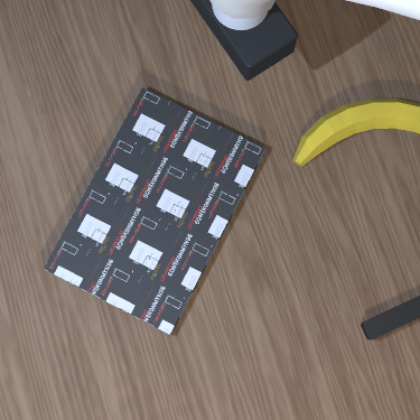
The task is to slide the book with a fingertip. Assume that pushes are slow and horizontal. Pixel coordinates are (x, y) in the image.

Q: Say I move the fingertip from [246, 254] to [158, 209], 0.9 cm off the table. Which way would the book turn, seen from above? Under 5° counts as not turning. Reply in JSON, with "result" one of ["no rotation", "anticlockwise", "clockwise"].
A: {"result": "no rotation"}
